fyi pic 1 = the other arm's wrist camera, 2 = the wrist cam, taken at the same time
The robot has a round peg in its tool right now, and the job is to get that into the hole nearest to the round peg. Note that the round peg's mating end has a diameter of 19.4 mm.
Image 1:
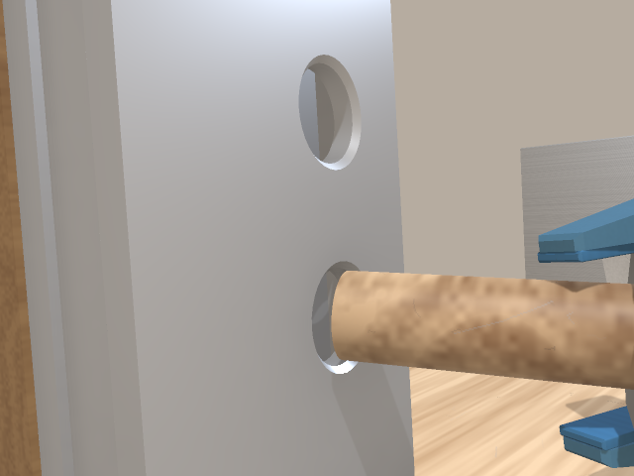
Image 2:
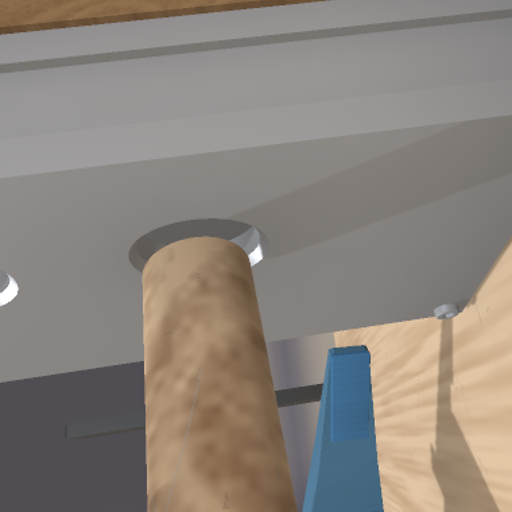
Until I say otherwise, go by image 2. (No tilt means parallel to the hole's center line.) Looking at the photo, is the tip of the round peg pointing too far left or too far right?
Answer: It's pointing too far left.

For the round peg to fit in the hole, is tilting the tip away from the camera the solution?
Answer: No

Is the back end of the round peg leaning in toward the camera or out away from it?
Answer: toward

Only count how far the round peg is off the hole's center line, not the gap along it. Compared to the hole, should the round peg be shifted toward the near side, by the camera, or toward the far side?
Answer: Toward the near side, 2.9 mm.

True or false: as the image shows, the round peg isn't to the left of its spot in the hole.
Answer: False

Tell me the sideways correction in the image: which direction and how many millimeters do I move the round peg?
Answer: Right, 0.8 mm
